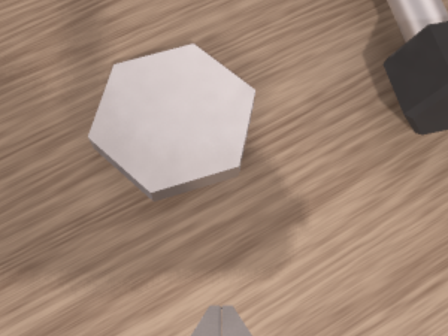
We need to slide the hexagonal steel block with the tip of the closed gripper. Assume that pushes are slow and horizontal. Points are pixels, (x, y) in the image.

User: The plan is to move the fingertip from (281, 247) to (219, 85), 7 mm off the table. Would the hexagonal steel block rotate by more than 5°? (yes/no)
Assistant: yes
